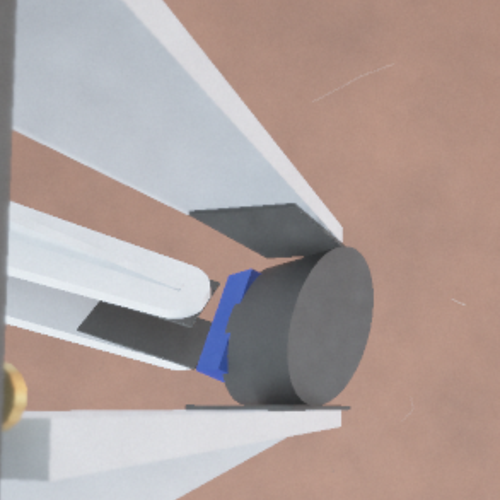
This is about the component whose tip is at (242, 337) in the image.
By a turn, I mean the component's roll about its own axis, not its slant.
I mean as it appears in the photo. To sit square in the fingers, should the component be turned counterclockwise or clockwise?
Counterclockwise
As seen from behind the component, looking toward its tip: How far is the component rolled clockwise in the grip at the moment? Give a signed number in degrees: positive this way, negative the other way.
20
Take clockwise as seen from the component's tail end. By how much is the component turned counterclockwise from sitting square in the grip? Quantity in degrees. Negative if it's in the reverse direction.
-20
